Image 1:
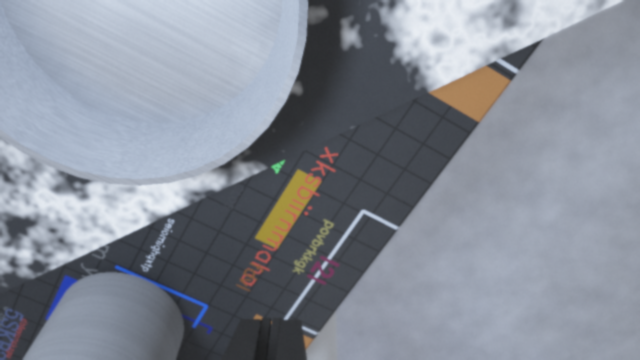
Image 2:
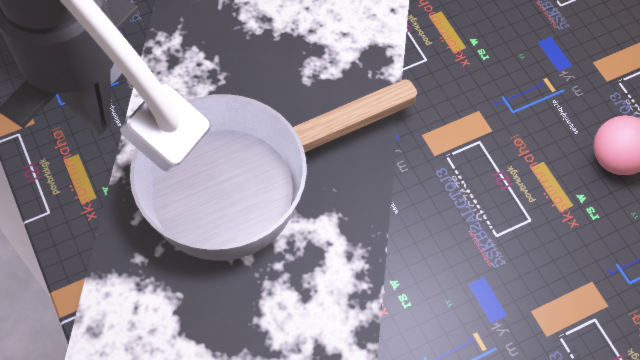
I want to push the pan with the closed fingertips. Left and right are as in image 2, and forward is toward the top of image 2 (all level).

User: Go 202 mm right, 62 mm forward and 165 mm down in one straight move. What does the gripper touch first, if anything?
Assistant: Nothing
